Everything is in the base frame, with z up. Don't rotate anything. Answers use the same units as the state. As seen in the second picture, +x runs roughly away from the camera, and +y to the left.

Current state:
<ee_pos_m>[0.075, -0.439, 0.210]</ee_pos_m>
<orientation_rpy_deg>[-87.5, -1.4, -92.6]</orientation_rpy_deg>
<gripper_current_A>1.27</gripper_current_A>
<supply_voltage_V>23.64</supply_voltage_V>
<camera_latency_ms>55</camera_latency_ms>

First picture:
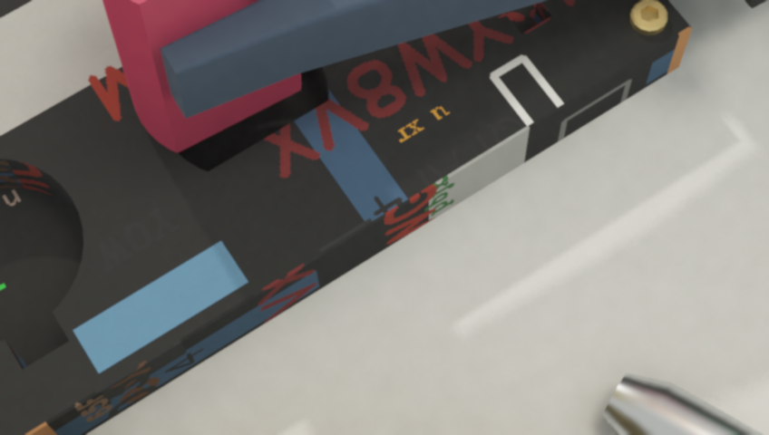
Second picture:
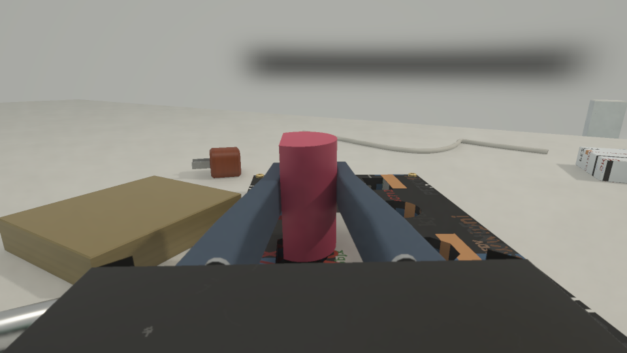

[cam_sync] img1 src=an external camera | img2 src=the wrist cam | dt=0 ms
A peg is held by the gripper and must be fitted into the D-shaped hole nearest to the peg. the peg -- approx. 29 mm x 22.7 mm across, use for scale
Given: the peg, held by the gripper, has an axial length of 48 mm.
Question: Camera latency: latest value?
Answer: 55 ms

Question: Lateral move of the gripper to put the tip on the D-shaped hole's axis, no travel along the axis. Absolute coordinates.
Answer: [0.072, -0.435, 0.210]
